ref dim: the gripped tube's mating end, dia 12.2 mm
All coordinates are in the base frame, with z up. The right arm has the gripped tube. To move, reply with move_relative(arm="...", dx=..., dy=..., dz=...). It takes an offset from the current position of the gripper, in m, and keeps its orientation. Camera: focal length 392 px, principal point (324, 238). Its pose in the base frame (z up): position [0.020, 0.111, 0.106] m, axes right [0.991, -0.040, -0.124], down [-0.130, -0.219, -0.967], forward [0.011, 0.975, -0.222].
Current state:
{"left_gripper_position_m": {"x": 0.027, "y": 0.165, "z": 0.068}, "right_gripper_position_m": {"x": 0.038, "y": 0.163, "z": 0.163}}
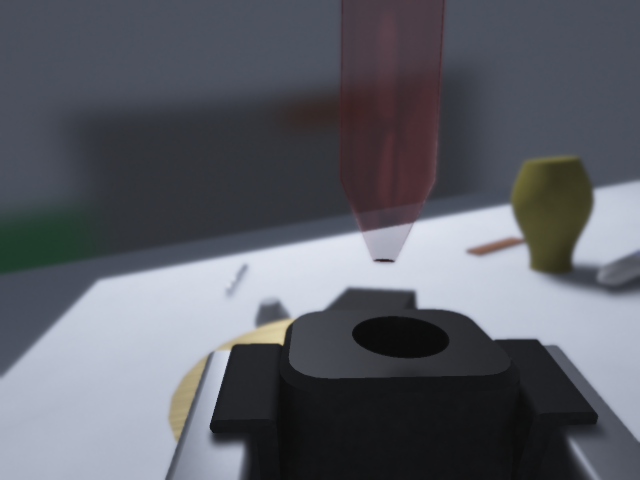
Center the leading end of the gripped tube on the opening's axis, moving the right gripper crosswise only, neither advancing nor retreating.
move_relative(arm="right", dx=0.003, dy=0.001, dz=0.000)
